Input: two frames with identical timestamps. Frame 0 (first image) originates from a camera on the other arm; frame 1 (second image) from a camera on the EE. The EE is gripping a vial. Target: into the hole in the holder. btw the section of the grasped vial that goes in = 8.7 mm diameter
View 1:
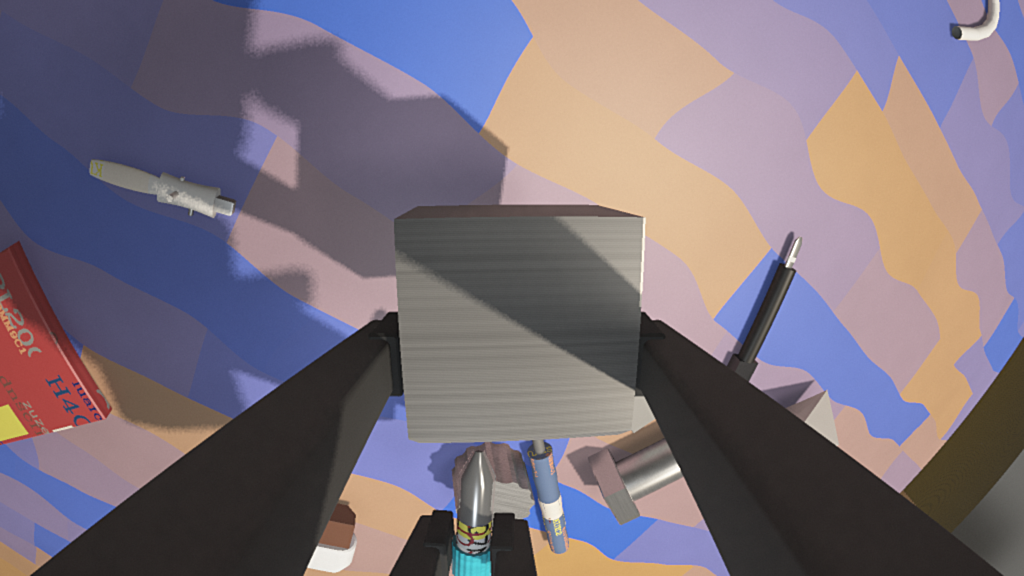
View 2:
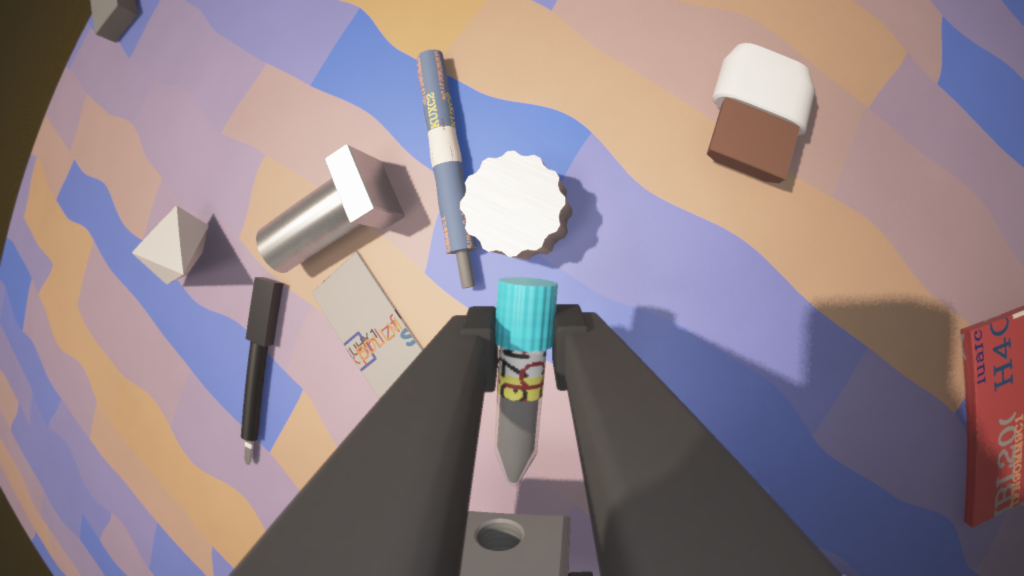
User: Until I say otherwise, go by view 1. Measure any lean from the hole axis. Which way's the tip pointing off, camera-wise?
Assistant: Toward the camera.

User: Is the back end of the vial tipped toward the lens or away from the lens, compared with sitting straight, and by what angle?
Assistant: Away from the lens, 5.4°

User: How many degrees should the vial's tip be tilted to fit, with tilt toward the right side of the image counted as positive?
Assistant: -4.9°

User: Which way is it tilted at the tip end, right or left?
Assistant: right

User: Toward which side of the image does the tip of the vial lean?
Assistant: Right

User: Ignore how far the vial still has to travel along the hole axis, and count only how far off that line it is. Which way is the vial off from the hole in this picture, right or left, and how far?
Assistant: Left, 3.4 mm

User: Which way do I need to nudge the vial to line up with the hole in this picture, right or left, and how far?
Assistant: Right, 3.4 mm
